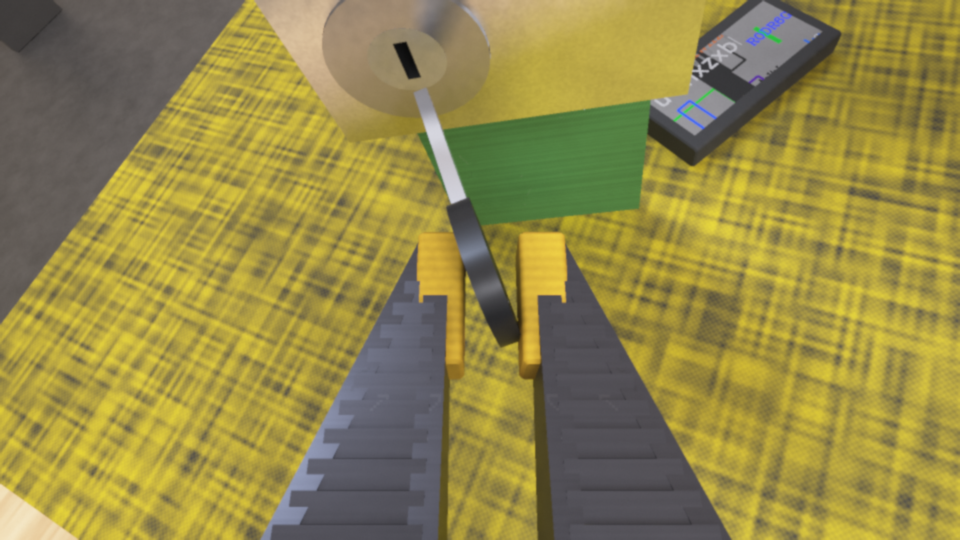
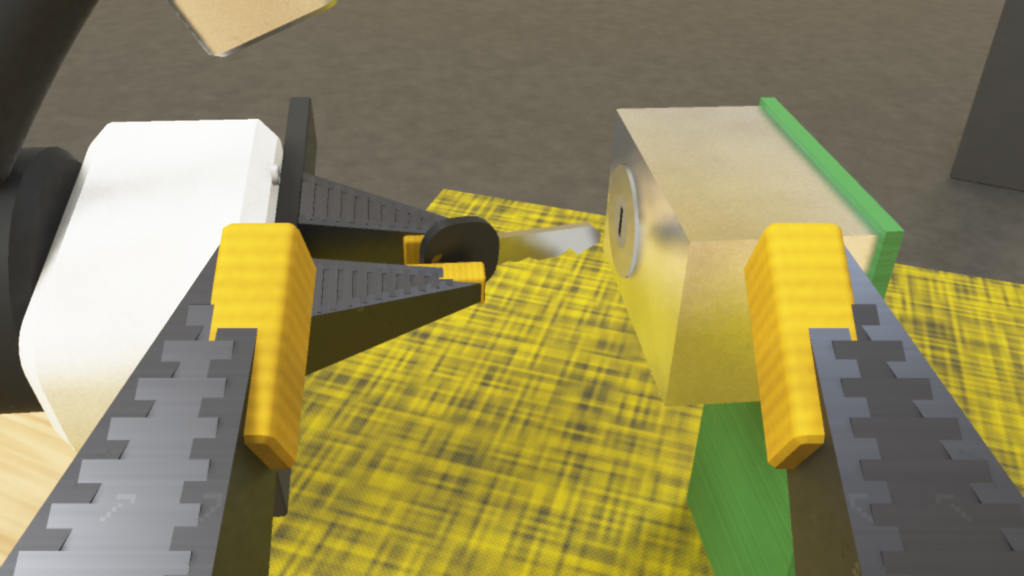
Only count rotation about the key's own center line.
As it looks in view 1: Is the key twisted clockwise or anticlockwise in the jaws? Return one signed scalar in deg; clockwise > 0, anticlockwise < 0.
-13.7

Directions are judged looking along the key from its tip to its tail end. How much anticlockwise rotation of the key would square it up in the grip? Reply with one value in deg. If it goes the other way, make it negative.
13.7

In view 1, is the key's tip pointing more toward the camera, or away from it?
Away

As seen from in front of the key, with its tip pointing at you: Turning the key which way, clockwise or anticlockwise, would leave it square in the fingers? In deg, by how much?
13.7° anticlockwise
